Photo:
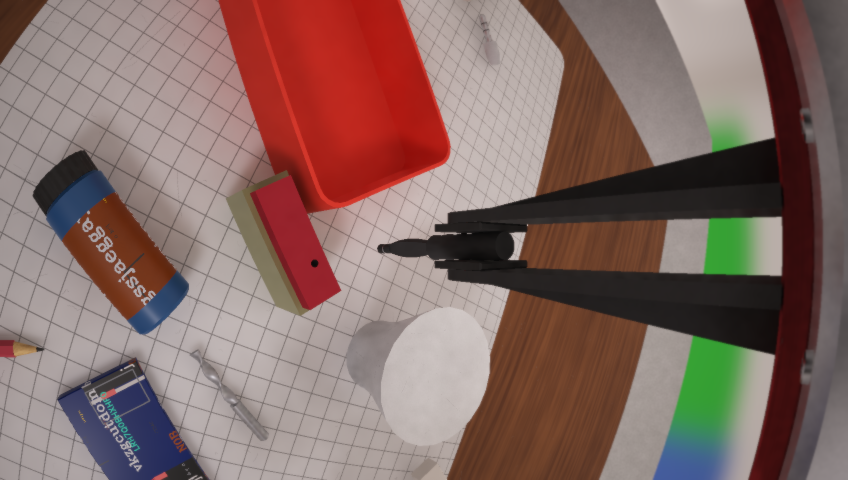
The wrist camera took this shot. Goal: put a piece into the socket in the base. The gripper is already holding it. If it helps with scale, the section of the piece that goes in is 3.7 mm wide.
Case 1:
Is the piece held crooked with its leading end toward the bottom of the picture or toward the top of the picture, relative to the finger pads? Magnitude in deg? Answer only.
1° down
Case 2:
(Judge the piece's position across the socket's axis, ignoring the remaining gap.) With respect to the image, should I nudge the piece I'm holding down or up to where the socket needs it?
down
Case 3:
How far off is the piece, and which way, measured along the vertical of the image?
7.7 mm toward the top
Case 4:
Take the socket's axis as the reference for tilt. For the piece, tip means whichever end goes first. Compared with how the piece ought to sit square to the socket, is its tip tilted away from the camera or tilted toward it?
Away from the camera
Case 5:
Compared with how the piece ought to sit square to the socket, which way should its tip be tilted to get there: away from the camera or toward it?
Toward it
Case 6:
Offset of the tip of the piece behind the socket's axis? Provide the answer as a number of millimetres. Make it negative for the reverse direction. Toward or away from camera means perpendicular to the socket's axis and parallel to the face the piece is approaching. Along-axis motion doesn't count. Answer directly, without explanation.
3.0
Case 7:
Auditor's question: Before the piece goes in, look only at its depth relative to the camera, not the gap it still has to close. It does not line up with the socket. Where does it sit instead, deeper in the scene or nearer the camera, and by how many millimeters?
Deeper in the scene, 3.0 mm
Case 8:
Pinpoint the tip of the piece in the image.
[381, 248]
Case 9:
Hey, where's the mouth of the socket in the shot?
[314, 263]
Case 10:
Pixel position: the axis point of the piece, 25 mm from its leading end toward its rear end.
[416, 247]
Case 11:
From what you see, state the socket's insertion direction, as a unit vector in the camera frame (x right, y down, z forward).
[-0.63, 0.00, 0.78]
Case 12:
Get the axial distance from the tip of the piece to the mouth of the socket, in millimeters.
56.4
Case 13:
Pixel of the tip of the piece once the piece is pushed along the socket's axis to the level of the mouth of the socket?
[320, 248]
